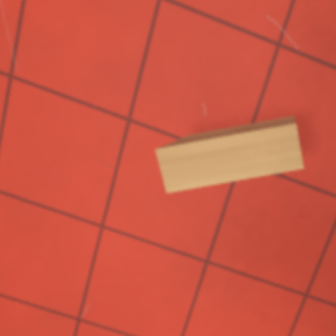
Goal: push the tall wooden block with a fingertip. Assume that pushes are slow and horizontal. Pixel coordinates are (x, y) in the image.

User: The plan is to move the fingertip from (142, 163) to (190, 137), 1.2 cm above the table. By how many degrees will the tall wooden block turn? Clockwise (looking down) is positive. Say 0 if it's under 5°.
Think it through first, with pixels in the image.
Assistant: In the image, it goes mostly right.
The center of mass is at (238, 149). Projected to the push's height, it's at (242, 144).
The push's line passes above the center of mass.
Pushing right, above the center of mass, turns it clockwise.
Answer: 13
